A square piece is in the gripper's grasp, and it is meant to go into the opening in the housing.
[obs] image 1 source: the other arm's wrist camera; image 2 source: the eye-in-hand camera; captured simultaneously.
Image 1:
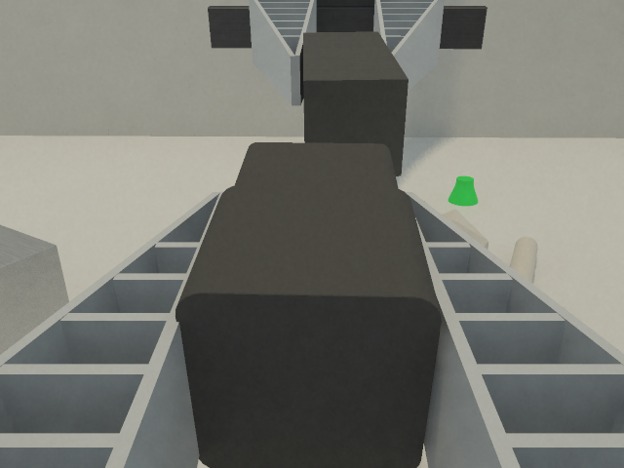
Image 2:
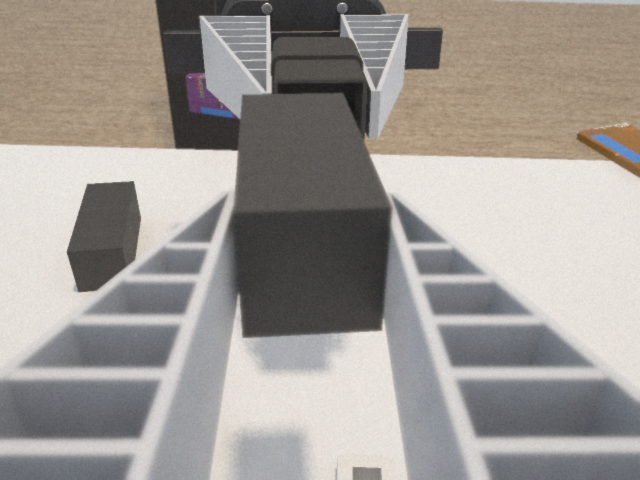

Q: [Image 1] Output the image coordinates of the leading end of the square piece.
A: (354, 130)
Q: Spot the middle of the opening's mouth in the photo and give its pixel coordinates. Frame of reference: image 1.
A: (318, 206)
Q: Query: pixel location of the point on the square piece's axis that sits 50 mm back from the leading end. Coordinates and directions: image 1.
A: (342, 79)
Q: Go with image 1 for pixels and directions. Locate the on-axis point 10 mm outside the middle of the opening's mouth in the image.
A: (319, 186)
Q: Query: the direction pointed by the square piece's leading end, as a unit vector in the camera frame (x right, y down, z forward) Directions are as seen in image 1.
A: [0.02, 0.50, -0.87]
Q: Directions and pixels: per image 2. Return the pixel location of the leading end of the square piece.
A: (293, 141)
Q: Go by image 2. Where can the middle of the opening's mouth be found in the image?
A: (320, 124)
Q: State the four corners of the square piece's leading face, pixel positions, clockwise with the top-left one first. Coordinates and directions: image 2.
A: (242, 94), (343, 93), (340, 184), (247, 187)
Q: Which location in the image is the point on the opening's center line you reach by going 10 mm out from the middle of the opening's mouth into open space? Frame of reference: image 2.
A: (321, 135)
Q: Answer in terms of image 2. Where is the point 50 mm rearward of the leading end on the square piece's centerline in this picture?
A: (308, 239)
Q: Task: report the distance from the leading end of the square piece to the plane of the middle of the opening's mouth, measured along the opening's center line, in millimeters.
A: 30.2 mm
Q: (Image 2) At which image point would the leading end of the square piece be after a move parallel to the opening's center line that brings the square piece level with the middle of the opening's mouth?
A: (293, 105)
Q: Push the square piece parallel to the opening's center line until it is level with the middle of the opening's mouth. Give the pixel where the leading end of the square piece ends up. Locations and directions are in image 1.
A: (359, 180)
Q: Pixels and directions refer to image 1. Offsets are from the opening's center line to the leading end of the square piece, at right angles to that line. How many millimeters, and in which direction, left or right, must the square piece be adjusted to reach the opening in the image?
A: 8.5 mm, left
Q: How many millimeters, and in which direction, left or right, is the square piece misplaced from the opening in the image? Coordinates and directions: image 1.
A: 8.5 mm, right
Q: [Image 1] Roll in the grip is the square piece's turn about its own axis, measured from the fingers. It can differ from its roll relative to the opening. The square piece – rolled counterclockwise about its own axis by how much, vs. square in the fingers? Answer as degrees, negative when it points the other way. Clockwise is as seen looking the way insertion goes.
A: 0
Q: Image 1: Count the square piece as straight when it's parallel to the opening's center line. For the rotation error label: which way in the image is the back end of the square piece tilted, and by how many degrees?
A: Left, 3°
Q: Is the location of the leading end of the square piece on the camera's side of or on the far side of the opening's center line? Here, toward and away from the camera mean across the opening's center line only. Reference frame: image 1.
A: Camera's side
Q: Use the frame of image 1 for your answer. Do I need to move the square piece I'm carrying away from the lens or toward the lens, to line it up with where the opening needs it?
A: I need to move it away from the lens.
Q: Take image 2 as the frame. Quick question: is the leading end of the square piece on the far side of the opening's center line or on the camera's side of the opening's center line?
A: Camera's side
